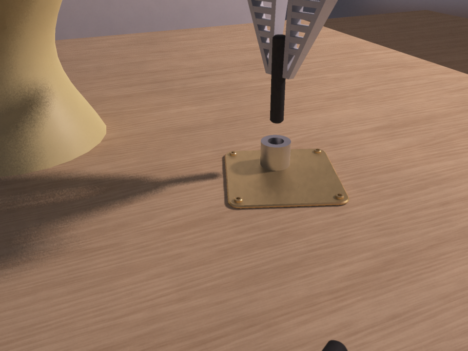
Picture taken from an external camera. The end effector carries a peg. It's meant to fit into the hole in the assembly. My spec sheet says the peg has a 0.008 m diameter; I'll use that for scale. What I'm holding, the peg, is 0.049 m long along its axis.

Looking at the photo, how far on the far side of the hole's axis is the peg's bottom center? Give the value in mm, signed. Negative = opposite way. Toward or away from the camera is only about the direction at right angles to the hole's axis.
0.0
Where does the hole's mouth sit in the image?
[275, 141]
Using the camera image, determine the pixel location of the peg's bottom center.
[276, 121]
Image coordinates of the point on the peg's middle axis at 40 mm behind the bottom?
[279, 53]
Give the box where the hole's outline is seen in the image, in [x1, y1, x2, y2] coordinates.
[267, 137, 284, 144]
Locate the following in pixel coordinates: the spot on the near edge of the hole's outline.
[275, 144]
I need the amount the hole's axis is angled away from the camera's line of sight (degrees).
65°
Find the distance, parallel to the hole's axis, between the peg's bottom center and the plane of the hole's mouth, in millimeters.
12.5 mm
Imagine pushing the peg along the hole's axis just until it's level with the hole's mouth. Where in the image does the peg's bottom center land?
[275, 140]
